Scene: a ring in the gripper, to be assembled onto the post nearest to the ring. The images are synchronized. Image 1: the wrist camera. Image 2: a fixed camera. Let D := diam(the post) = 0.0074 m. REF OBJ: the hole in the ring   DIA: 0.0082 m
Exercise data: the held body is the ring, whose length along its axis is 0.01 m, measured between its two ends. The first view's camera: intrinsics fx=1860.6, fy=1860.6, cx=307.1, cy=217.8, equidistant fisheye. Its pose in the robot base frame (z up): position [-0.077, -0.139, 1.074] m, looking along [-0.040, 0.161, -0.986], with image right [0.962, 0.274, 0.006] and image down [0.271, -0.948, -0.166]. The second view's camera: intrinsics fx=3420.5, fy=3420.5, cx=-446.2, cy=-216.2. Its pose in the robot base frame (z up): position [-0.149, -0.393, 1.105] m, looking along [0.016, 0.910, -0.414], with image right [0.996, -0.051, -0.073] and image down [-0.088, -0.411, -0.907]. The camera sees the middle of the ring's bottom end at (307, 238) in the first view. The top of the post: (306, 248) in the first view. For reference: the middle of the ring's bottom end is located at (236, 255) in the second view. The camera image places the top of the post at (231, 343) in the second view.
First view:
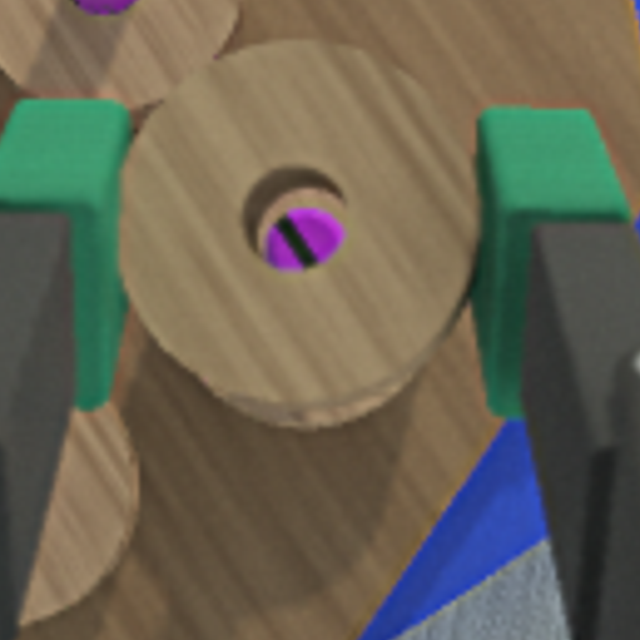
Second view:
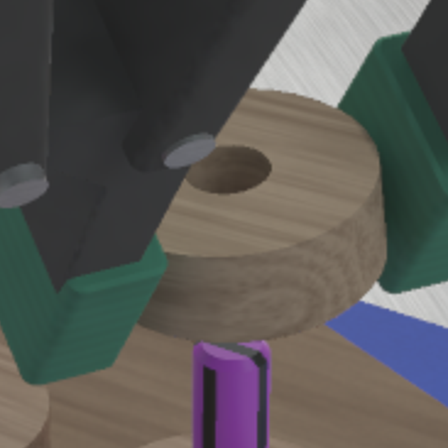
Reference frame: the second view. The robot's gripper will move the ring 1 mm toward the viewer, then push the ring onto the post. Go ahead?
Not yet. That move goes the wrong way. Swing the ring's top 6° to the right and 3° away from the viewer, pivoting on its lower end. Shift the ring 1 mm away from the viewer. Then guide it straight on.

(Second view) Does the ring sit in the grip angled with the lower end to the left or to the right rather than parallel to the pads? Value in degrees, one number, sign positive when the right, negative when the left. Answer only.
6
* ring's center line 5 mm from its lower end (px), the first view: (301, 228)
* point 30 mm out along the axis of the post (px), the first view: (309, 185)
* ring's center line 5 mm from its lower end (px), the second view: (232, 212)
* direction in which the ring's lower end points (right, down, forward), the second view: [0.18, 0.88, 0.44]
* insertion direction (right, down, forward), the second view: [0.07, 0.91, 0.41]
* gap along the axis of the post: 10 mm
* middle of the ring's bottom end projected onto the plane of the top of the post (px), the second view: (235, 347)
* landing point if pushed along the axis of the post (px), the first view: (307, 256)
